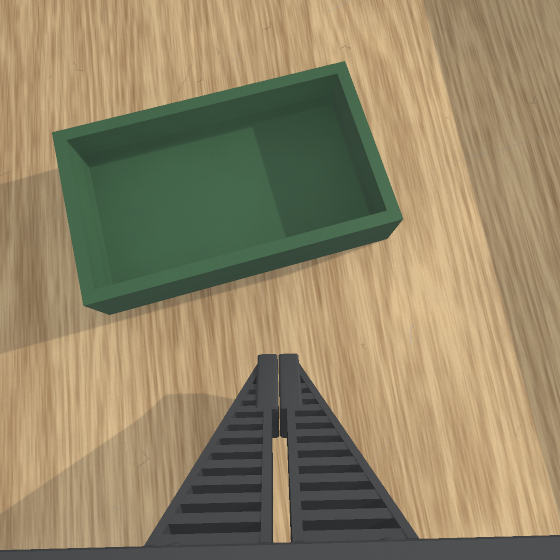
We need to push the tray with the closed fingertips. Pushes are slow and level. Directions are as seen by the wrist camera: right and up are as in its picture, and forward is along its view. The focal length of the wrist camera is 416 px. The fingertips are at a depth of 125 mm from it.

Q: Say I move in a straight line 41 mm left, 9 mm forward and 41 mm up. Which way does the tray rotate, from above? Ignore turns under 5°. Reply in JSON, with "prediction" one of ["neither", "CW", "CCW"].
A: {"prediction": "CW"}
